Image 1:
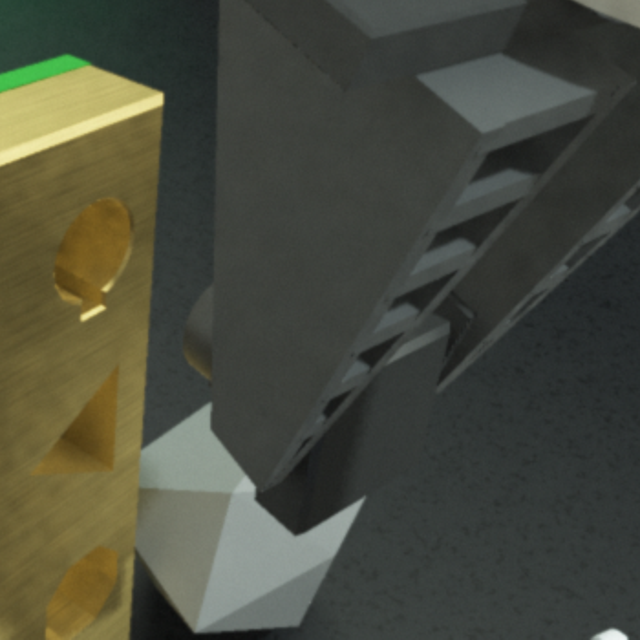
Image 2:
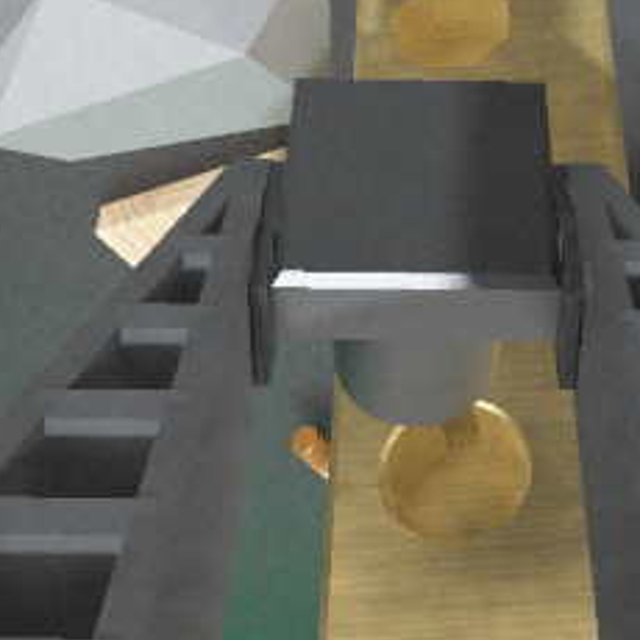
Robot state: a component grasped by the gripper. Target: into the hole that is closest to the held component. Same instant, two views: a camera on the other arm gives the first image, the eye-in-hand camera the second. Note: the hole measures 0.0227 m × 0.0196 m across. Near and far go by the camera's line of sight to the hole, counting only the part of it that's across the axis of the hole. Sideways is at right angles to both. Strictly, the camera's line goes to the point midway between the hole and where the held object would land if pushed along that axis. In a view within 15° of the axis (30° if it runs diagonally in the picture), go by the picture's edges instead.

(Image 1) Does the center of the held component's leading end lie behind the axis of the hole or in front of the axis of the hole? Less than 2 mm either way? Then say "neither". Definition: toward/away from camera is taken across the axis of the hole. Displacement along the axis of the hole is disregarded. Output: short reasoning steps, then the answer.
Image 1: leading end at (228, 318), hole at (96, 251)
Image 2: leading end at (415, 352), hole at (454, 468)
Let g be the gap along the axis, d the offset away from image 1's camera, and s the offset downward in image 1
s ≈ 0.0 mm
In image 1 it looks 24.5 mm out along the axis: 0.8 g + 0.59 d = 24.5
In image 2 it looks 0.0 mm across the axis (right is positive): -0.57 d + 0.82 s = 0.0
Solving: g = 30.6 mm, d = 0.0 mm
So: neither

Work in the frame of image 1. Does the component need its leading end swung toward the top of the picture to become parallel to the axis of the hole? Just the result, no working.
No

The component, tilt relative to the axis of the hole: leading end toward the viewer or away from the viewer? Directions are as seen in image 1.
Away
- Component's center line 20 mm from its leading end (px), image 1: (314, 383)
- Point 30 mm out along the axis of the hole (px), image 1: (225, 317)
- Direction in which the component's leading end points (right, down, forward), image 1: [-0.63, -0.39, 0.67]
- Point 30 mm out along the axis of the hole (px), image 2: (416, 353)
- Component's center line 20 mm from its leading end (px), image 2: (417, 249)
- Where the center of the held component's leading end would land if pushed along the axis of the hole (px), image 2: (454, 469)
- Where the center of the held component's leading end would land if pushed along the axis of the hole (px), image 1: (96, 251)
